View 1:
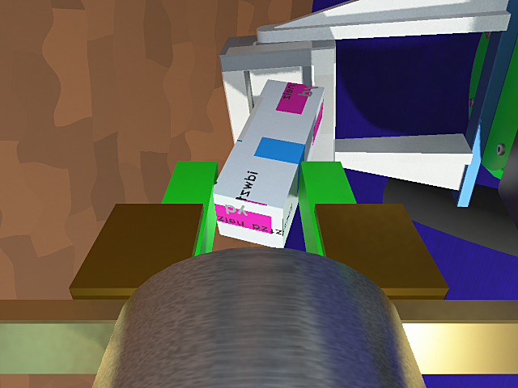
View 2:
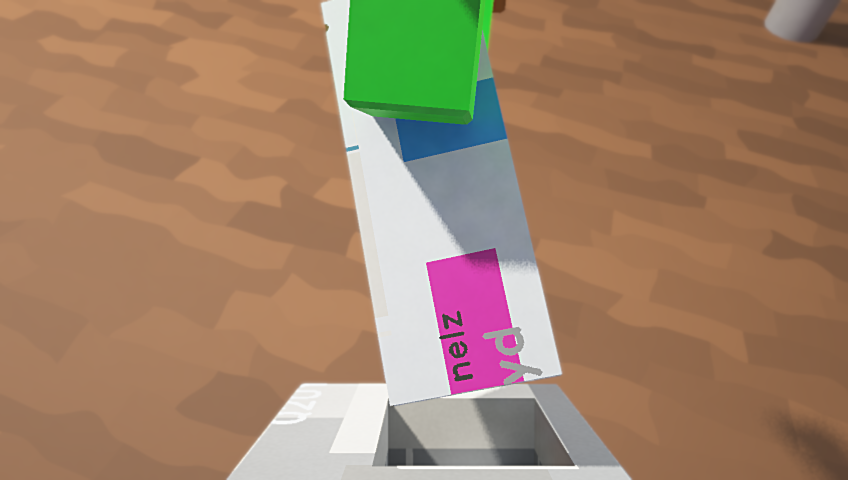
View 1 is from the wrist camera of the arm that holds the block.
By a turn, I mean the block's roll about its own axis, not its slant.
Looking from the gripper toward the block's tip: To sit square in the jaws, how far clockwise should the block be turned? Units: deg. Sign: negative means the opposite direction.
3

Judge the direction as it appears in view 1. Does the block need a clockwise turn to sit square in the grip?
yes

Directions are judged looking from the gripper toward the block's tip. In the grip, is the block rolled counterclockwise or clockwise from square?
counterclockwise
